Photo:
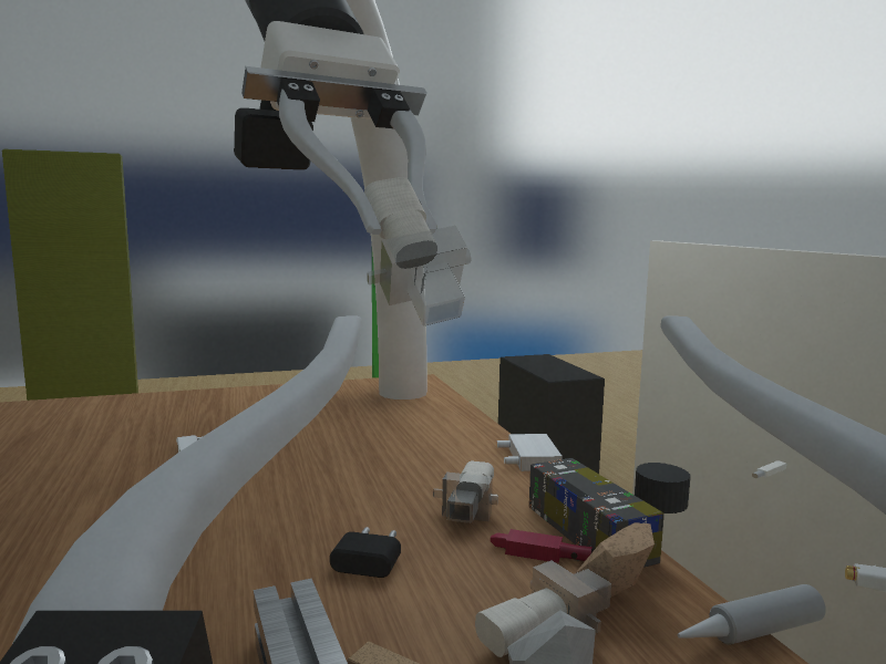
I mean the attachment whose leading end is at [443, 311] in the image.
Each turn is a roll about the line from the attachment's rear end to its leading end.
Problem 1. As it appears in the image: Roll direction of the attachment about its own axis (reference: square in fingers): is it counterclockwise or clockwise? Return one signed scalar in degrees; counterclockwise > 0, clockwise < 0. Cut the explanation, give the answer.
15

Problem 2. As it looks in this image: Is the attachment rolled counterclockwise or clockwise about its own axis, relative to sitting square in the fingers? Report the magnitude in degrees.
Counterclockwise, 15 degrees

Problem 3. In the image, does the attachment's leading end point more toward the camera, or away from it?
Toward
